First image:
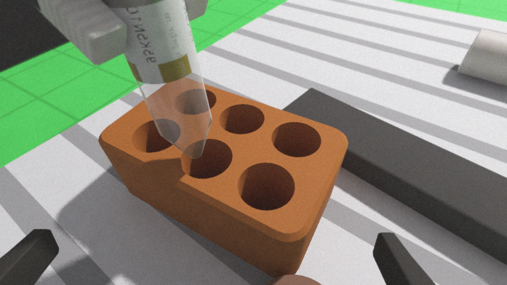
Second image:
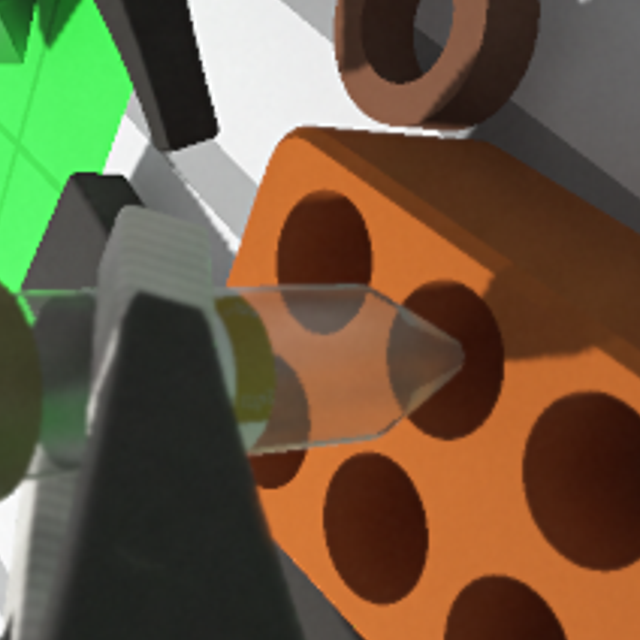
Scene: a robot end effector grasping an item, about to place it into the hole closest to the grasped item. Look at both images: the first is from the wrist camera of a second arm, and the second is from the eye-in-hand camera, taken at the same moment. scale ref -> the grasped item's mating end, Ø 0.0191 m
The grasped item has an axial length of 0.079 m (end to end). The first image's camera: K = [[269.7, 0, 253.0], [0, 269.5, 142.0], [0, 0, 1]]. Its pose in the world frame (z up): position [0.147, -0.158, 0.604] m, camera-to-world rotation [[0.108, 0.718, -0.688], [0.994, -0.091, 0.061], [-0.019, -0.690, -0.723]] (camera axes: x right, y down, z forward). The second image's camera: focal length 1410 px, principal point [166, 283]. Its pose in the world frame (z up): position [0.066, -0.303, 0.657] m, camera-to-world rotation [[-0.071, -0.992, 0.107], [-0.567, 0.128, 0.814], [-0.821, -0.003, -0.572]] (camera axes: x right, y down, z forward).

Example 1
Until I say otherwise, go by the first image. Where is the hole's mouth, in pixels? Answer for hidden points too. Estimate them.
[206, 157]

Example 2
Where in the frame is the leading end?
[196, 154]

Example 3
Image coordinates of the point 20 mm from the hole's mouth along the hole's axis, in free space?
[198, 120]

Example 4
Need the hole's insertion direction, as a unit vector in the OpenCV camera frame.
[0.02, 0.69, 0.72]

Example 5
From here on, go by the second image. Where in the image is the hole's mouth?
[442, 359]

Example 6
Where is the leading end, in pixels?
[449, 356]

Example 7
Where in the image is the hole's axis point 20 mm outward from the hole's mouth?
[328, 364]

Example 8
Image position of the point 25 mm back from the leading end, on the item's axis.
[309, 365]

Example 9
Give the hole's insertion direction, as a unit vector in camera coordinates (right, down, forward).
[0.82, 0.00, 0.57]

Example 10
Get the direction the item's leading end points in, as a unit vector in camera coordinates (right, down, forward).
[0.79, -0.01, 0.62]

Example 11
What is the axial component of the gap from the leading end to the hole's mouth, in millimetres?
2.5

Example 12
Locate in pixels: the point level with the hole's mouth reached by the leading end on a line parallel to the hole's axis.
[463, 355]

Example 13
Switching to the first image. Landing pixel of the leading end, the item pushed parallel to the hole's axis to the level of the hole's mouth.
[197, 158]

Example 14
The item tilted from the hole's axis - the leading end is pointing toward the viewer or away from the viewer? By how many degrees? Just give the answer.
2° toward

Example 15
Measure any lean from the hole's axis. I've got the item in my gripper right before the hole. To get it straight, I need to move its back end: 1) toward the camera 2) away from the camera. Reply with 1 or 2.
1

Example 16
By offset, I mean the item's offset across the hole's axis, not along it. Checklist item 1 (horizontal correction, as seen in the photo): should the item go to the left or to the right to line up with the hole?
Right

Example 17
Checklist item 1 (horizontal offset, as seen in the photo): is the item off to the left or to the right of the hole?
Left

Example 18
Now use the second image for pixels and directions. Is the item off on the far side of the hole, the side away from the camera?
No

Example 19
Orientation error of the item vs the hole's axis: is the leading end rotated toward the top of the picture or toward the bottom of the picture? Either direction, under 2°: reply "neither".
neither

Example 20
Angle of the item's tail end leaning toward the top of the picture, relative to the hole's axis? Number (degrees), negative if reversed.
-1
